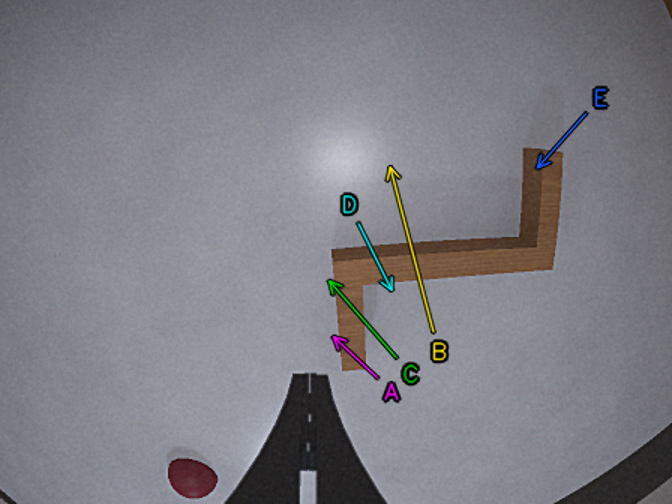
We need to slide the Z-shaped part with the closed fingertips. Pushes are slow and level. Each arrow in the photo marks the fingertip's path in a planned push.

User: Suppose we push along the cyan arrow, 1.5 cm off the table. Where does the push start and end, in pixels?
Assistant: From (358, 223) to (391, 290)

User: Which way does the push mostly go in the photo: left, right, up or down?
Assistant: down

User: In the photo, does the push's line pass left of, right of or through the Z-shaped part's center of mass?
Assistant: Left of it

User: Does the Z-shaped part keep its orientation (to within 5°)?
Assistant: No.
